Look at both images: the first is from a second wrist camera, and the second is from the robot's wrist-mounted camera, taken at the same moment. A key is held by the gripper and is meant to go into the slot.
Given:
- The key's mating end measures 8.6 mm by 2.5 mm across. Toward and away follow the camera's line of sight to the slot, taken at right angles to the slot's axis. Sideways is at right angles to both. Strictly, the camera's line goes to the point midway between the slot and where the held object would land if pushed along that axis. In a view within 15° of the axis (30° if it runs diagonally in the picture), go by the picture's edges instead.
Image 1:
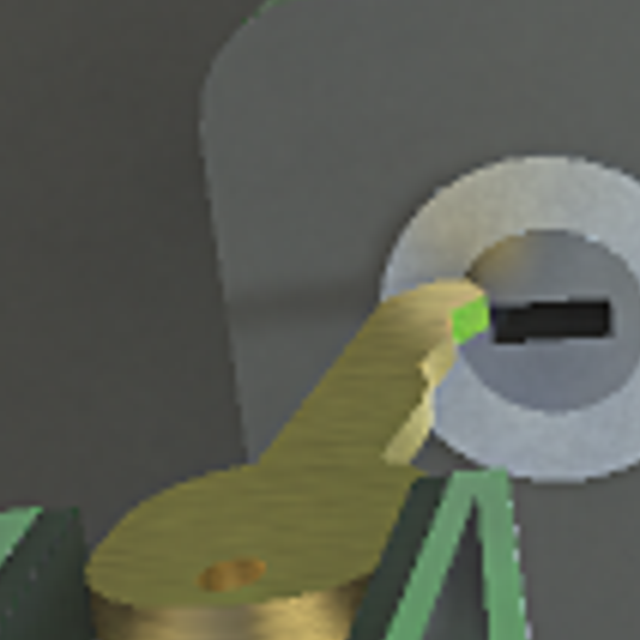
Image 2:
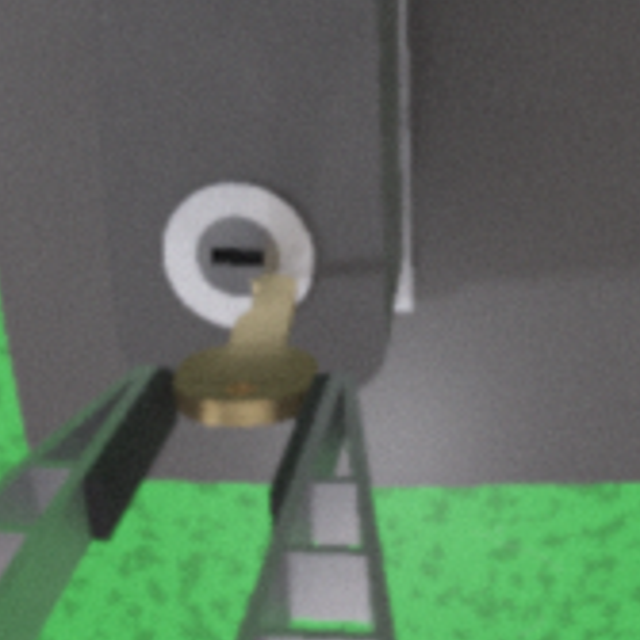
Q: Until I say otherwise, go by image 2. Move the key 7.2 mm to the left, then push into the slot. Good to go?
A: No. Tilt the key's back end 3 deg to the left, pivoting on its tip. Then make that move, and guide it straight in.
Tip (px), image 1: (454, 297)
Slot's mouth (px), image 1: (551, 320)
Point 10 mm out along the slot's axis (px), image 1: (527, 373)
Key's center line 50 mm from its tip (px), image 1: (219, 625)
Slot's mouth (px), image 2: (237, 257)
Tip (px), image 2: (273, 281)
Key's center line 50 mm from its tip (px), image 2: (240, 409)
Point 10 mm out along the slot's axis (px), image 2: (226, 277)
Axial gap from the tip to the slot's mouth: 2.5 mm
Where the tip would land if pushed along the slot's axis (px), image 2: (276, 275)
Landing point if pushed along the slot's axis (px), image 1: (461, 285)
